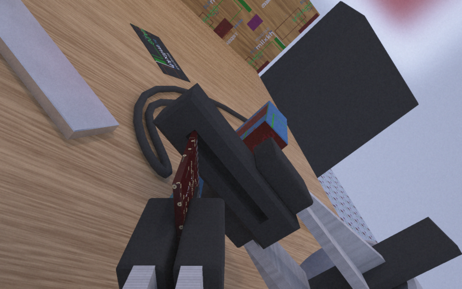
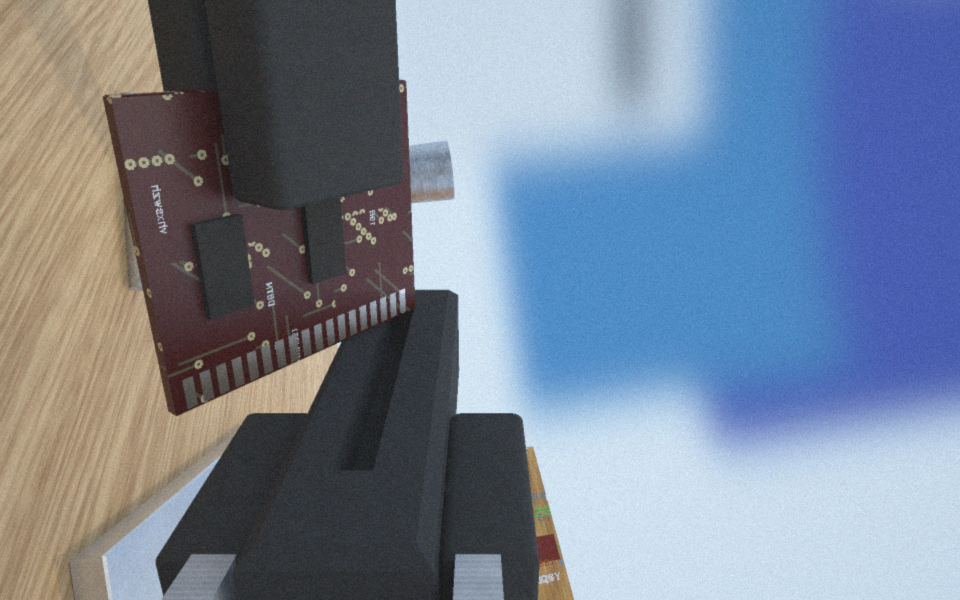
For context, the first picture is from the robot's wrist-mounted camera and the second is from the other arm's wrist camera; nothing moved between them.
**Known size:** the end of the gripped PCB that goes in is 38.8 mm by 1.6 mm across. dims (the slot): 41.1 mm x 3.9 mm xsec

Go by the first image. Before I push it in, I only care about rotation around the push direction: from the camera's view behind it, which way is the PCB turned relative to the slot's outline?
Clockwise
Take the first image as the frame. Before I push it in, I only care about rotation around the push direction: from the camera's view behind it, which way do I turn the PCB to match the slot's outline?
Counterclockwise
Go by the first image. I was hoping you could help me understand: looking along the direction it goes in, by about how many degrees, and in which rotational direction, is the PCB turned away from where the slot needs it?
37° clockwise
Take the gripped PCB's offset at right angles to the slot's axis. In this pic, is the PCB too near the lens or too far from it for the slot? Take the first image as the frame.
Too far
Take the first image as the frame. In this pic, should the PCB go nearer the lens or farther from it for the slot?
Nearer
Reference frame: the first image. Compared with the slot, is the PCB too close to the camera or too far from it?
Too far
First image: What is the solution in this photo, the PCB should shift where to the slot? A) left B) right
B
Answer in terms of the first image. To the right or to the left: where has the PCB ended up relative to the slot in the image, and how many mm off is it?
To the left, 10 mm
